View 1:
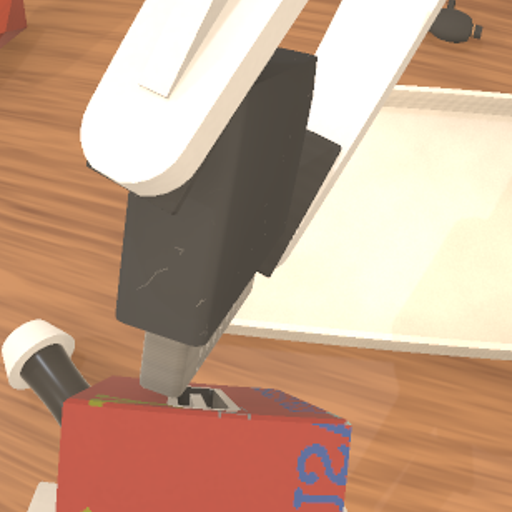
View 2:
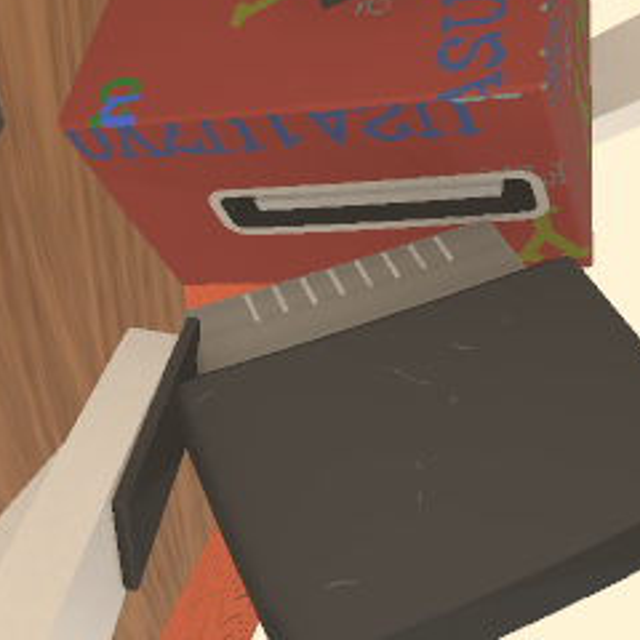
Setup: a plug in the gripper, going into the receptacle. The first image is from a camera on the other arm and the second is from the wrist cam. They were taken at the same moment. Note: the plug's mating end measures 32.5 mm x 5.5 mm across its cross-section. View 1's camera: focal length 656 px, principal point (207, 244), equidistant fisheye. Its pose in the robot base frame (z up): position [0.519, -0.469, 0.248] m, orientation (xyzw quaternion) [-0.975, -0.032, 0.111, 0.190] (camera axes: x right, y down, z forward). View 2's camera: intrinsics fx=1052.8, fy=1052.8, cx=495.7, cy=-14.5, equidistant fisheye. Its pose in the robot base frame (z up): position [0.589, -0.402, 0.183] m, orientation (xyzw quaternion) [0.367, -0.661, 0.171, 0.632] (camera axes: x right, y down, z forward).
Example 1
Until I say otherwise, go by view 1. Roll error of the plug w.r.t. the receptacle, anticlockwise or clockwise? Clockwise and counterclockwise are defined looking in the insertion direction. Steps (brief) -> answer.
Across its leading end, its midline runs from (184, 325) to (221, 337)
Matched to the receptacle, that would run from (183, 328) to (222, 334)
So it's rolled about 18° clockwise
Final answer: Clockwise

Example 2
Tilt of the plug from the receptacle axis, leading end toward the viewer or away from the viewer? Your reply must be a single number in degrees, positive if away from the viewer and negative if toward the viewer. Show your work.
If it were straight, the plug would be seen about 91° from end-on
It's seen about 58° from end-on
Its tail end leans 91 - 58 = 33° toward the viewer, so its leading end points away from the viewer
Final answer: 33

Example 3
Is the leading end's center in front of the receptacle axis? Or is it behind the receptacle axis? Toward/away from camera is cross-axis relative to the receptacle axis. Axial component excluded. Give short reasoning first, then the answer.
View 1: leading end at (202, 331), receptacle at (198, 396)
View 2: leading end at (341, 282), receptacle at (373, 205)
Let g be the gap along the axis, d the offset away from view 1's camera, and s the offset to the right in view 1
s ≈ -0.2 mm
In view 1 it looks 9.0 mm out along the axis: 1.0 g + 0.08 d = 9.0
In view 2 it looks -2.0 mm across the axis (right is positive): -0.94 d - 0.33 s = -2.0
Solving: g = 8.8 mm, d = 2.2 mm
Final answer: Behind

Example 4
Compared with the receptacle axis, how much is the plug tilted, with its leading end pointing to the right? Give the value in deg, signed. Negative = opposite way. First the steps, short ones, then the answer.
Leading end at (202, 331)
30 mm back along its center line: (240, 120)
If it were straight, that would be at (220, 124)
The difference has a component of 17.8 px to the right
At about 7.49 px/mm, that's 17.8 / 7.49 = 2.4 mm
Its tail end leans asin(2.4 / 30) = 5° that way, so its leading end points to the left
Final answer: -5

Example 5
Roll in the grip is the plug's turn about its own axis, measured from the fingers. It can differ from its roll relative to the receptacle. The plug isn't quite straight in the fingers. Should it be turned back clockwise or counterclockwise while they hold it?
It should be turned back clockwise, 4 degrees.
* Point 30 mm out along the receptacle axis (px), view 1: (217, 178)
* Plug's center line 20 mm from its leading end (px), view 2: (433, 435)
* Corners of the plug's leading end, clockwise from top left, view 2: (177, 310), (491, 215), (488, 253), (185, 348)
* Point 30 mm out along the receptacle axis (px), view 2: (333, 486)
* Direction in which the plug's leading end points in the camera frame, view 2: [-0.48, -0.47, 0.74]
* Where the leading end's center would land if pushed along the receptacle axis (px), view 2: (353, 207)
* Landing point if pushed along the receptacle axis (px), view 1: (197, 394)

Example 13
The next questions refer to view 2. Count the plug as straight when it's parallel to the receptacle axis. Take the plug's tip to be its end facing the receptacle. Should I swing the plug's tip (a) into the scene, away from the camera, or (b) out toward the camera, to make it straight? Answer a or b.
b

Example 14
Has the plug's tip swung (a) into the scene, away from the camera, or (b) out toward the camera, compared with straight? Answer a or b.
a
